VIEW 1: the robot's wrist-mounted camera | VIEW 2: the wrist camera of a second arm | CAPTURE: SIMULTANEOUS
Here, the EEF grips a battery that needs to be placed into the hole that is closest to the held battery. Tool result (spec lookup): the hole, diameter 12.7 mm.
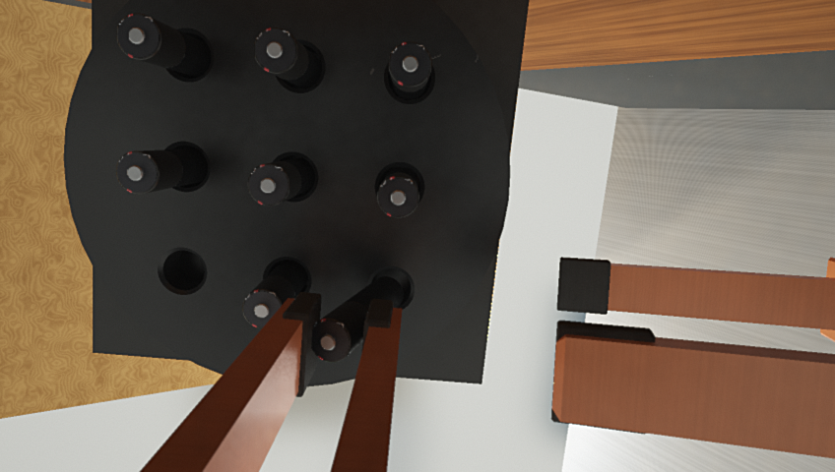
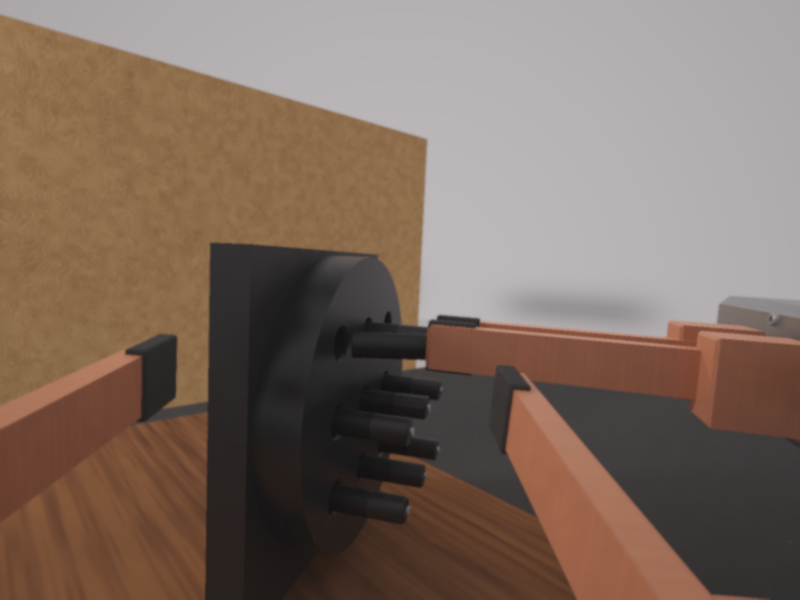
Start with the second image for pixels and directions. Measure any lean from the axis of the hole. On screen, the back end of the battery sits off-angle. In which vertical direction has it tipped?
Up
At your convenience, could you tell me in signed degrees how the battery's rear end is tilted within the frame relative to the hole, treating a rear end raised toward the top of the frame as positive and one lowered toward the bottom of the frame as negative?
+3°
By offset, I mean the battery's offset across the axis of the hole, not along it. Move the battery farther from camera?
No
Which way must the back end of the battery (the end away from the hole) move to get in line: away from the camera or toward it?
Toward it
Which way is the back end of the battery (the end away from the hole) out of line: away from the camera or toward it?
Away from the camera
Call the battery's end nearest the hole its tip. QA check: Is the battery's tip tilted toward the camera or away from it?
The tip is tilted 15° toward the camera.
